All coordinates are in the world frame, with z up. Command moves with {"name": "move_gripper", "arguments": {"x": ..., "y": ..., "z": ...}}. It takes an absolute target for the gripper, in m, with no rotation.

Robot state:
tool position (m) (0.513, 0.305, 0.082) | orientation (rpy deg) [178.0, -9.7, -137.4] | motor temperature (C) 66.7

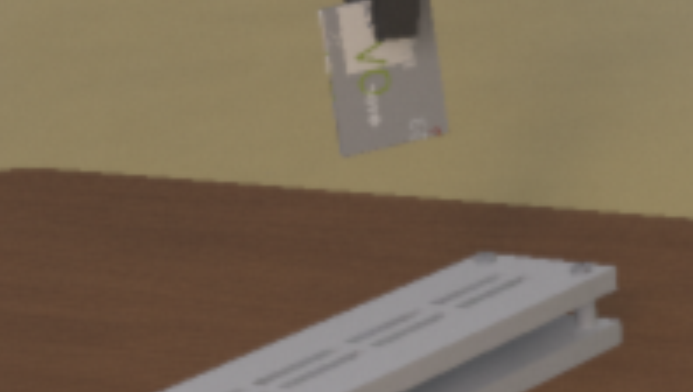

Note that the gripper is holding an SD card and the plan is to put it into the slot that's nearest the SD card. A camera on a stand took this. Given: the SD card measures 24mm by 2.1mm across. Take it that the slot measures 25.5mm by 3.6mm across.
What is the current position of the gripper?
(0.513, 0.305, 0.082)
